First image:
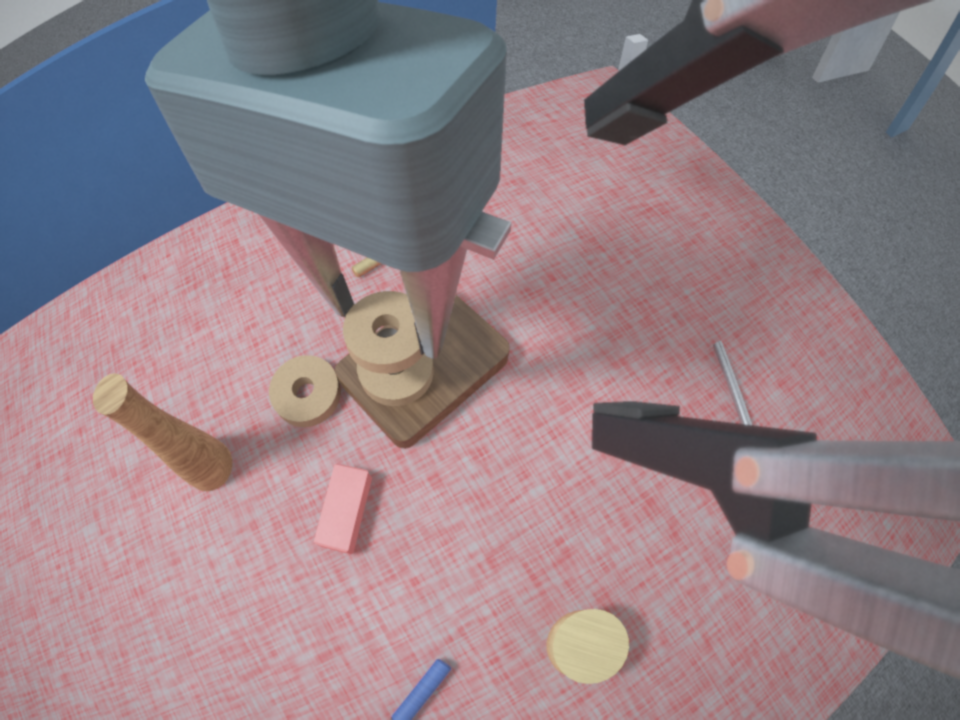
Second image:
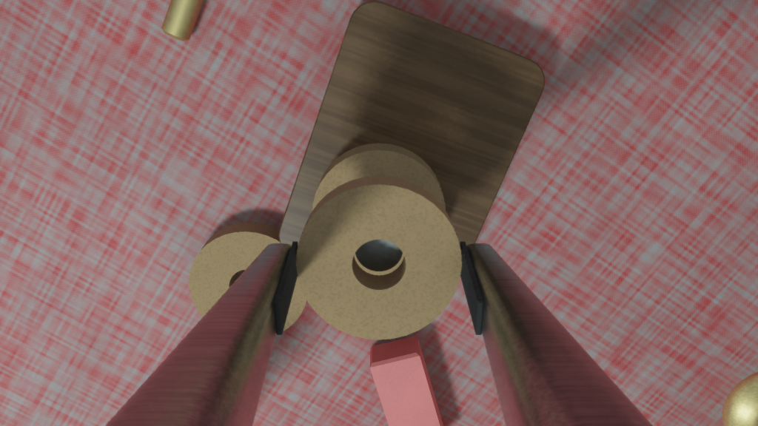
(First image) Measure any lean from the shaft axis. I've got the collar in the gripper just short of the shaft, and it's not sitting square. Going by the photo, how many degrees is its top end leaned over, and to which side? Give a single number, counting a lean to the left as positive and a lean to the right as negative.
-2°
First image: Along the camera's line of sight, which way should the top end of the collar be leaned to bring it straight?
Toward the camera
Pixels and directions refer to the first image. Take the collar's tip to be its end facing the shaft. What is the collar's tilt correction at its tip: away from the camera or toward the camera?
The tip needs 2° away from the camera.
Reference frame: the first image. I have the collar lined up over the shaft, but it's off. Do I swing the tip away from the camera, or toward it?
Away from the camera.
